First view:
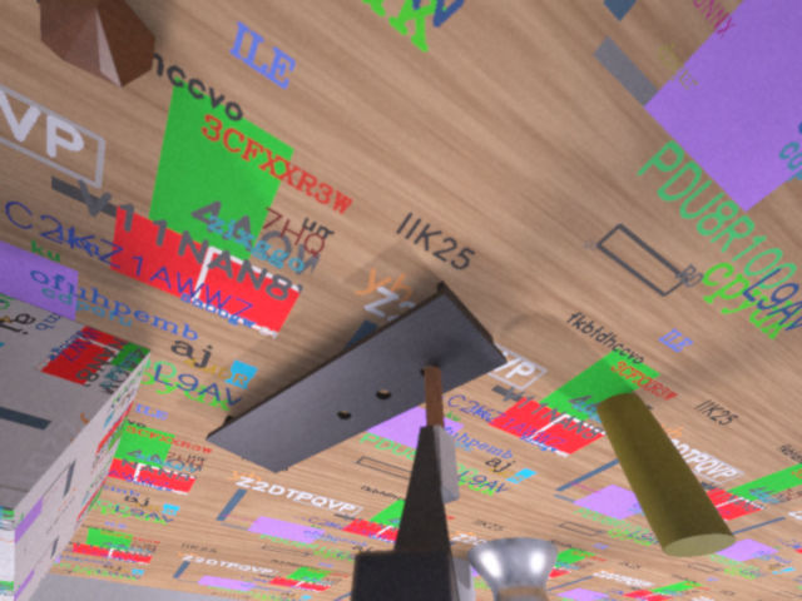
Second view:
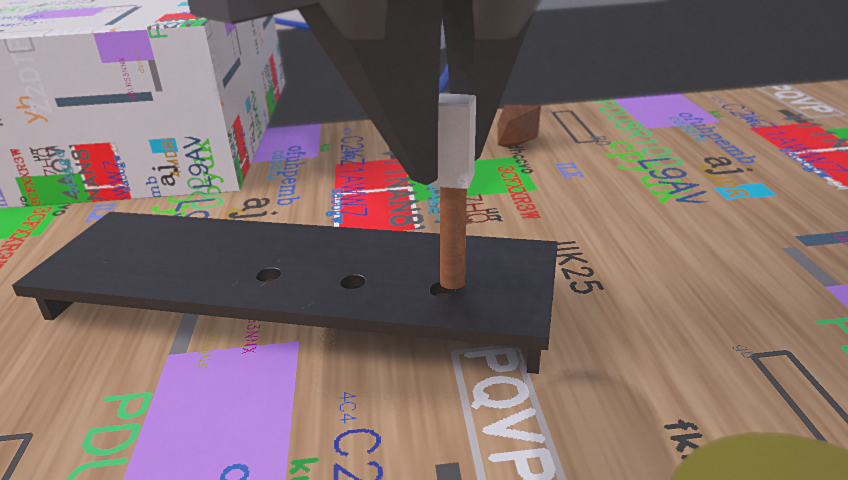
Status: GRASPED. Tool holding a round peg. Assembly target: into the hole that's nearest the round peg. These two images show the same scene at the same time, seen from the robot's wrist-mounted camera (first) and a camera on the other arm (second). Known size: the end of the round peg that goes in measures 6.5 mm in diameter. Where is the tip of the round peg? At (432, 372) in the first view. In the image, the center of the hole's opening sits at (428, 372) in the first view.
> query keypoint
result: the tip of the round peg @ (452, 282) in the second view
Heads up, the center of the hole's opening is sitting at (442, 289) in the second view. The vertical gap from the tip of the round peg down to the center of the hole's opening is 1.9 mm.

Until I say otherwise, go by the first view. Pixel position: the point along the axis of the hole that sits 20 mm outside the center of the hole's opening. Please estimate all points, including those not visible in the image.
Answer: (430, 414)
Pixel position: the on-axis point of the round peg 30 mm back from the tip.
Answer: (436, 439)
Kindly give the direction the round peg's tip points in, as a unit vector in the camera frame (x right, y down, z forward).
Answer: [0.01, -0.55, 0.83]
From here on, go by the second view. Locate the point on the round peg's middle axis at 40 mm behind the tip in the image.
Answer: (453, 134)
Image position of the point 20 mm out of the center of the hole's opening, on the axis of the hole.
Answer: (439, 222)
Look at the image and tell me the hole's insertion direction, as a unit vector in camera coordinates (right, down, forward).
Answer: [0.05, 0.86, 0.51]
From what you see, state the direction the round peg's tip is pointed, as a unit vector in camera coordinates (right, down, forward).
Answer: [0.01, 0.88, 0.47]
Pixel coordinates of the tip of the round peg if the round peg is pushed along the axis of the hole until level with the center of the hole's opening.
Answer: (452, 288)
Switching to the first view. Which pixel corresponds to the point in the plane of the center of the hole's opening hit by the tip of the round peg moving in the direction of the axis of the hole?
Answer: (432, 368)
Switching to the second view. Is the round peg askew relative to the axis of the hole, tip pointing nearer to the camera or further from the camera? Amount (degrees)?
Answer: nearer, 3°
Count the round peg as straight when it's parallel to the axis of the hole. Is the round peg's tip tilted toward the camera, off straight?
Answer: Yes.
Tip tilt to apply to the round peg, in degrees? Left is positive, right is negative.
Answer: -2°
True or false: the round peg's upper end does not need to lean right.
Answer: true
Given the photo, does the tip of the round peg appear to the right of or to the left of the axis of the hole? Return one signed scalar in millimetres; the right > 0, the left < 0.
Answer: 2.7
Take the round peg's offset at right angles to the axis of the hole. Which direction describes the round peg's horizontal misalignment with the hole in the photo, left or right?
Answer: Right
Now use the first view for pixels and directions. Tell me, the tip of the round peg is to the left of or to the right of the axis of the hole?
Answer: right
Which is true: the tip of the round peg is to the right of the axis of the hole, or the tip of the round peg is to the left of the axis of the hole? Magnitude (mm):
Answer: right, 1.8 mm
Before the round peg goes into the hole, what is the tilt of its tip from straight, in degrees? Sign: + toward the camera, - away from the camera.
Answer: -3°
